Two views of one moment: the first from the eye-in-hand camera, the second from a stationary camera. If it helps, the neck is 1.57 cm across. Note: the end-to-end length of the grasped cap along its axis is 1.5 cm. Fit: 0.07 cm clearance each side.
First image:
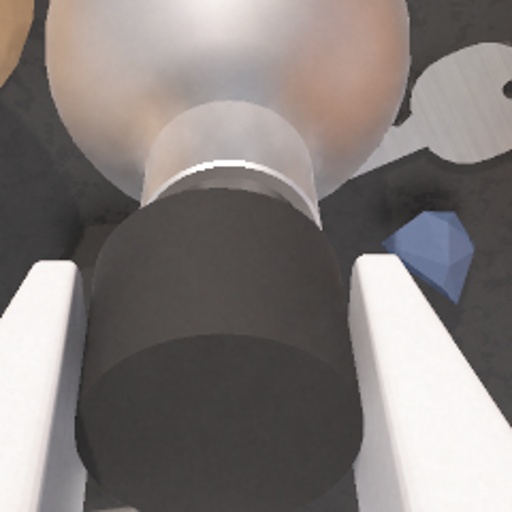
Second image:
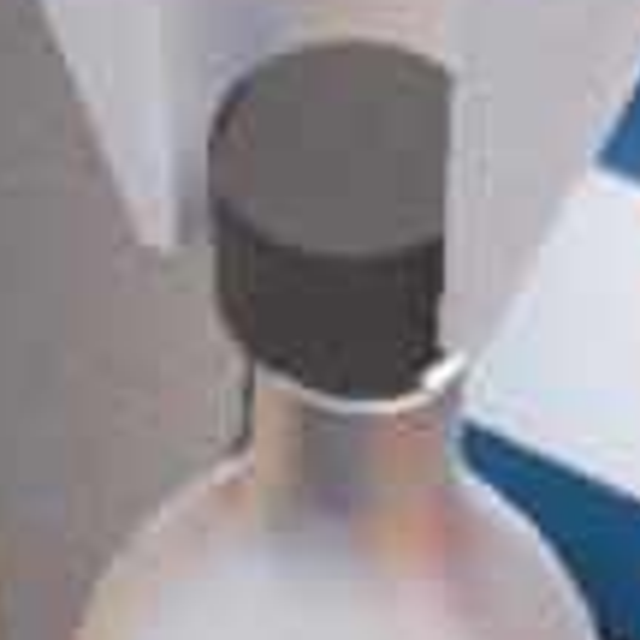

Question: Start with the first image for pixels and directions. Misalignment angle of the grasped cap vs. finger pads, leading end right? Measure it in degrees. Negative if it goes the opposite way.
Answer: 0

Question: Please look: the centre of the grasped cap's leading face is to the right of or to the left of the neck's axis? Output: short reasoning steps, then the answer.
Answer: Leading end at (217, 281), neck at (229, 243)
Gap along the axis ≈ 4.6 mm
Pushed straight on, it lands at (217, 249)
Its miss has a component of 11.9 px left
Scale that way ≈ 11.86 px/mm
Offset = 11.9 / 11.86 = 1.0 mm
=> left

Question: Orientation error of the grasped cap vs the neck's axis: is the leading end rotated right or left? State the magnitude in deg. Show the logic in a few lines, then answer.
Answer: Leading end at (217, 281)
10 mm back along its center line: (218, 379)
If it were straight, that would be at (216, 365)
The difference has a component of 2.7 px right
At about 13.93 px/mm, that's 2.7 / 13.93 = 0.2 mm
Its back end leans asin(0.2 / 10) = 1° that way, so its leading end points left
=> left, 1°

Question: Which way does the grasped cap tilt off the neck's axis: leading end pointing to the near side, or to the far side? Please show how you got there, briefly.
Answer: If it were straight, the grasped cap would be seen about 36° from end-on
It's seen about 44° from end-on
Its back end leans 44 - 36 = 8° to the far side, so its leading end points to the near side
=> near side

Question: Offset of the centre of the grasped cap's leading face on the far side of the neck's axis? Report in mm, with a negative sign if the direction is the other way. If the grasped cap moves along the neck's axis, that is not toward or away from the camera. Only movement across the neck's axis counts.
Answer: +0.6

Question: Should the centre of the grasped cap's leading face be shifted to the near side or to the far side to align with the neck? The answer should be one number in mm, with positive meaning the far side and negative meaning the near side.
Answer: -0.6
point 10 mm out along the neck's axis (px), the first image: (229, 318)
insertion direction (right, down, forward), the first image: [-0.01, -0.42, 0.91]
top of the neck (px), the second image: (363, 330)
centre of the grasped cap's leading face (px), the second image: (350, 285)
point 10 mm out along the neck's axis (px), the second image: (370, 228)
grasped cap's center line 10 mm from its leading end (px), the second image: (352, 193)
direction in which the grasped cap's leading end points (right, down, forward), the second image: [-0.04, 0.66, 0.75]
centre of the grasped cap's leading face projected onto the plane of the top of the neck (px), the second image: (347, 330)

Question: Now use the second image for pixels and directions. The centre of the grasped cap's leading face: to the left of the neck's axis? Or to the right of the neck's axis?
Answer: left
